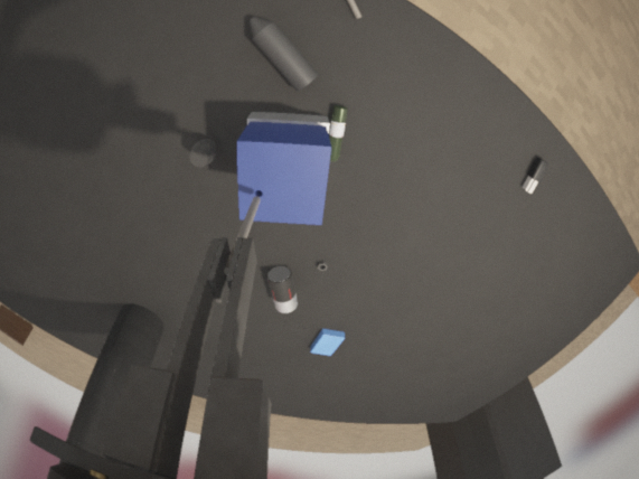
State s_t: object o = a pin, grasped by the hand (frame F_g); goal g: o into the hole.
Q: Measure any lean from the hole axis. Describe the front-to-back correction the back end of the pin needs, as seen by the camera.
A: Leaning away from the camera
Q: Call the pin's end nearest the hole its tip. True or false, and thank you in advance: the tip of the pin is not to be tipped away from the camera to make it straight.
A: True
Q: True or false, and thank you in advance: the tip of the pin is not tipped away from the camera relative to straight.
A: False
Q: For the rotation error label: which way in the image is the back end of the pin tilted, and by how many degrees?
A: Left, 3°
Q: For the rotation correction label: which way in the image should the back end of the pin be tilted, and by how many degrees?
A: Right, 3°
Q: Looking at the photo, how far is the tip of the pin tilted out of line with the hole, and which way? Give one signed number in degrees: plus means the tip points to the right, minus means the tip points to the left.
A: 3°
